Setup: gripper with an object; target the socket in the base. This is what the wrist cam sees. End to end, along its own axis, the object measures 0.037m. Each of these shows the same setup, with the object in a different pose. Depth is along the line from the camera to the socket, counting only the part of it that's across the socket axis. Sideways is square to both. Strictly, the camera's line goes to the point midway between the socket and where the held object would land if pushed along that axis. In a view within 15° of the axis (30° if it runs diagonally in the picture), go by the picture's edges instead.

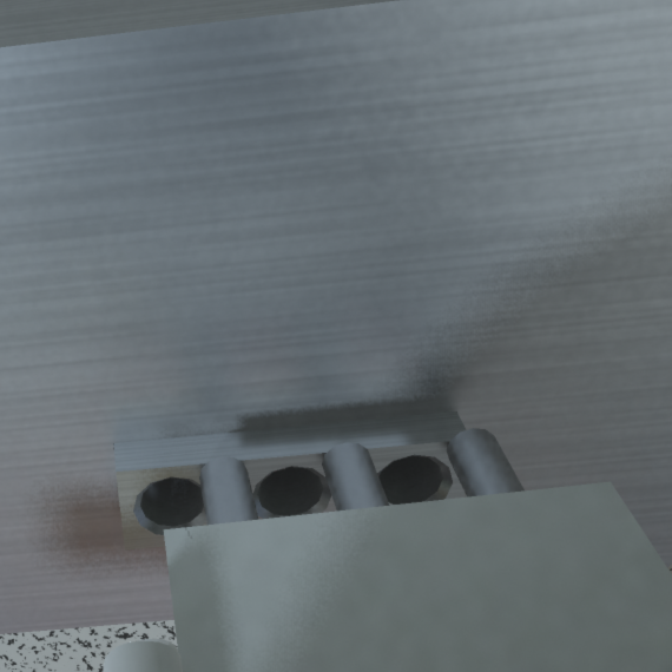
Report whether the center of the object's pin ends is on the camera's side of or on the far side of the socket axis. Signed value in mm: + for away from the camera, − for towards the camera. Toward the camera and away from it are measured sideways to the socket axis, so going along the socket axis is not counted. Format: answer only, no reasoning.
-4
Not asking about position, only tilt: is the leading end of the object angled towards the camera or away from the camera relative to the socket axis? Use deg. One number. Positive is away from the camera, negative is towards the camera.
0
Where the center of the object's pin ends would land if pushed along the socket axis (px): (344, 454)

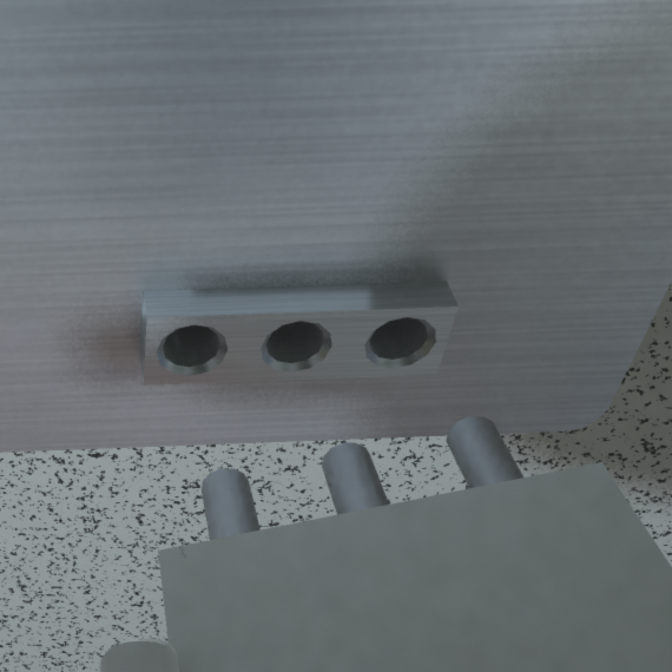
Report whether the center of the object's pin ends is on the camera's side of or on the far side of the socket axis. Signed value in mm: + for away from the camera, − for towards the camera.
-4
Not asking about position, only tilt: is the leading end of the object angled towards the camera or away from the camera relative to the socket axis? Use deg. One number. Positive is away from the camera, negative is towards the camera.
10
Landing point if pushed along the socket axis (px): (303, 319)

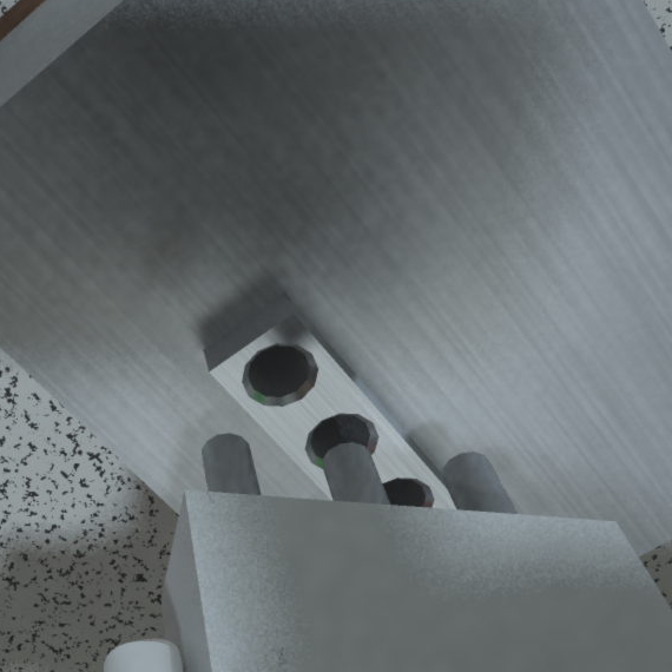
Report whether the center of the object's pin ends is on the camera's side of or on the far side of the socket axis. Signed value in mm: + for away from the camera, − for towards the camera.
-8
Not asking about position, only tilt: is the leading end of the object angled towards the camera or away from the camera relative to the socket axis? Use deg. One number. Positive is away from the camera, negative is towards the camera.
-2
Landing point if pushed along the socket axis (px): (317, 391)

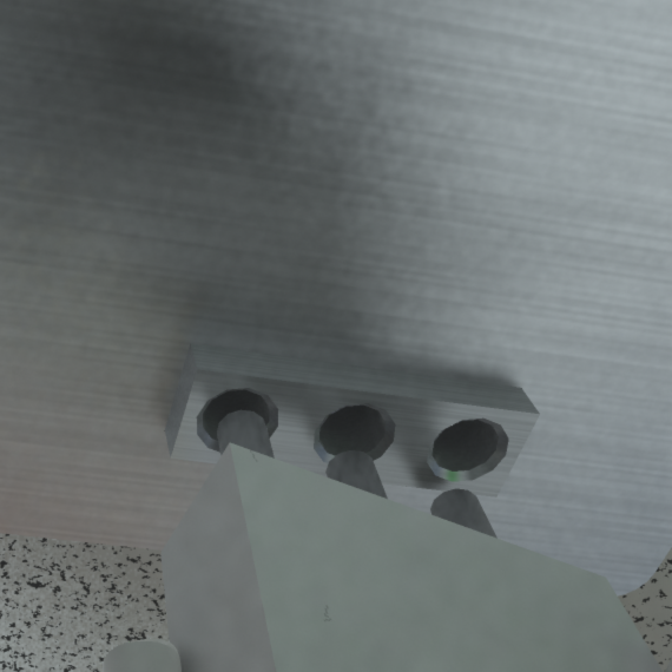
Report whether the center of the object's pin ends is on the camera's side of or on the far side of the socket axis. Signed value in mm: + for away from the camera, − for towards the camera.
2
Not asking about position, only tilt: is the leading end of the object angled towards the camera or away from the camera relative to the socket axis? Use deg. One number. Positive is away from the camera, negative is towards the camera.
3
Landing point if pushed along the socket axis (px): (344, 456)

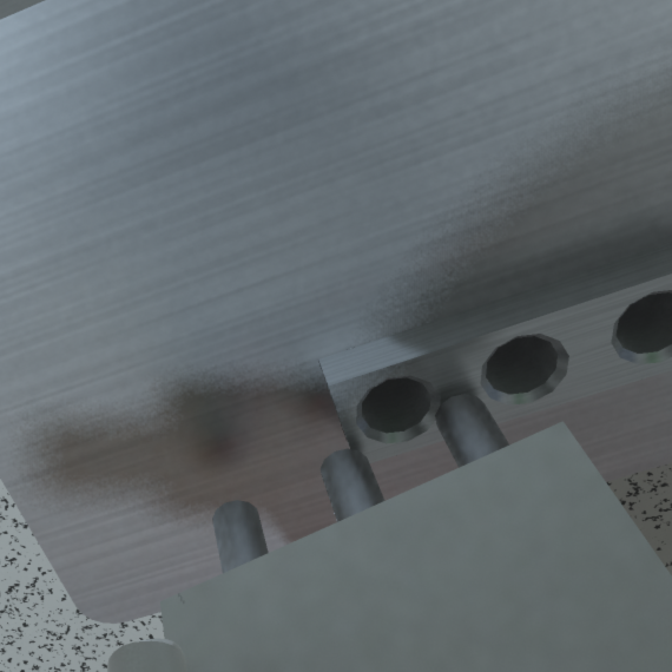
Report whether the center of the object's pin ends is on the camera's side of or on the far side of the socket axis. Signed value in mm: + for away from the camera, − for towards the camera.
1
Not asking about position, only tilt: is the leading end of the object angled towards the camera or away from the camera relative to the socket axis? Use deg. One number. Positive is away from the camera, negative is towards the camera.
1
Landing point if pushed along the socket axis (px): (341, 460)

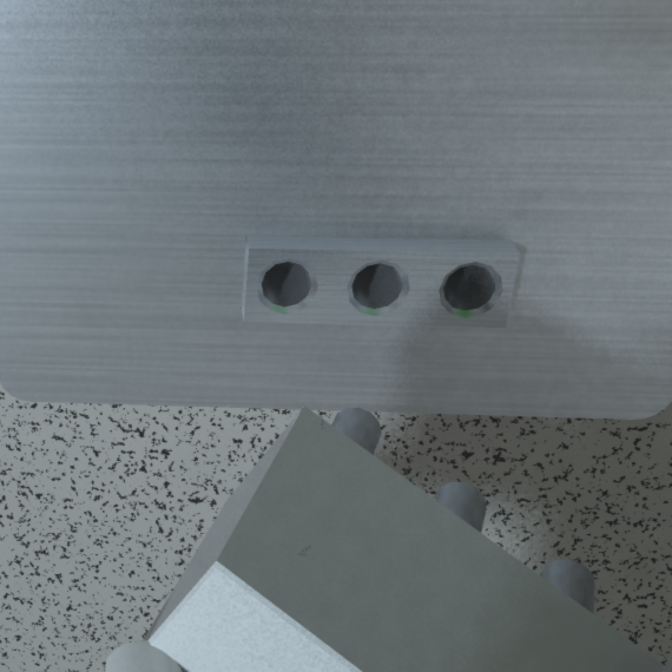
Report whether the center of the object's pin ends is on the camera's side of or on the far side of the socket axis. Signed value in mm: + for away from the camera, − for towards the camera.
2
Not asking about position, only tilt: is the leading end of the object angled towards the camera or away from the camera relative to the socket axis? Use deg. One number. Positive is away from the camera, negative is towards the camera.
11
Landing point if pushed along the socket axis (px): (376, 306)

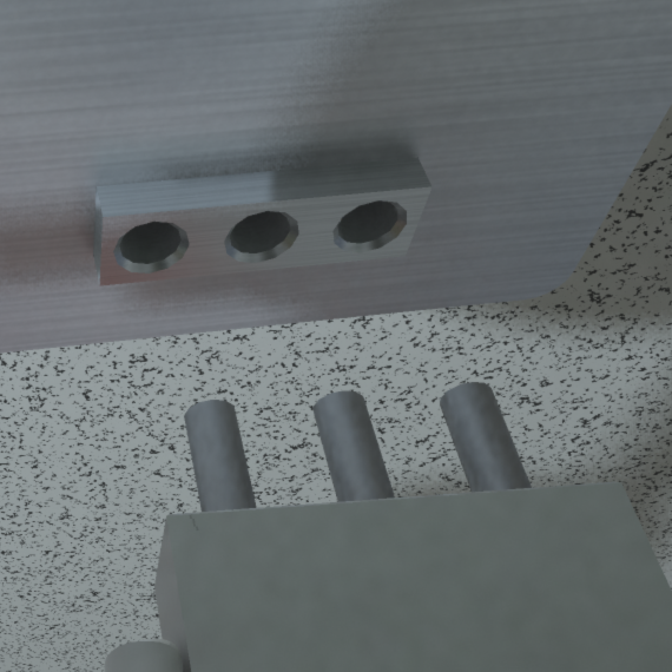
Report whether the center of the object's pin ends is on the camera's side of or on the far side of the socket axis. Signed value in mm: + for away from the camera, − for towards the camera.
-2
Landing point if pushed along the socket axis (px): (274, 223)

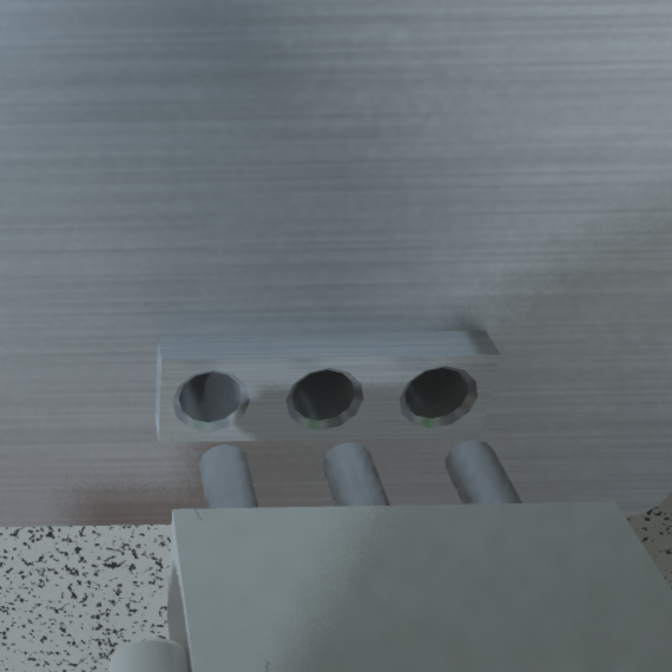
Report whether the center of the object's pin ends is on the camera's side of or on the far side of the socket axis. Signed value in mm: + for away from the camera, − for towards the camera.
0
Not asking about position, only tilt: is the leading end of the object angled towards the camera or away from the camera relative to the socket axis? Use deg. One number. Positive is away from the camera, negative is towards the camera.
0
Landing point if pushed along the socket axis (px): (324, 399)
